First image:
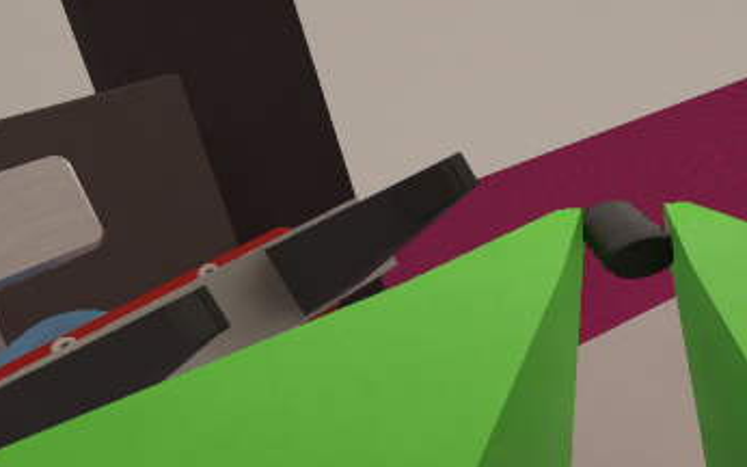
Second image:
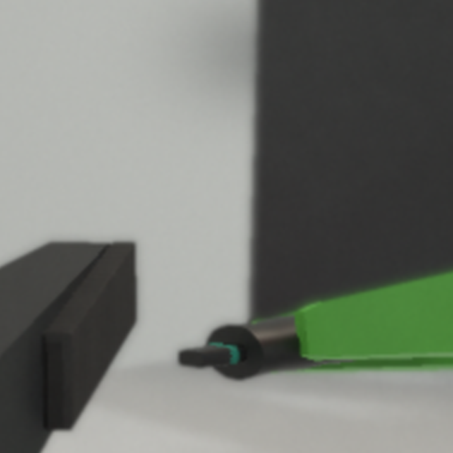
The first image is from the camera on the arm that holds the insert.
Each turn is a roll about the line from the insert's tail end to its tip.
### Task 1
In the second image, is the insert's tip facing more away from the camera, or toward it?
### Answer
toward

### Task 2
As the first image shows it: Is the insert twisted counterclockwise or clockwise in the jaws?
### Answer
counterclockwise

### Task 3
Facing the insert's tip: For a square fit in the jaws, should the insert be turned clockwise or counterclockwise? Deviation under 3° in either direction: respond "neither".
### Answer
counterclockwise
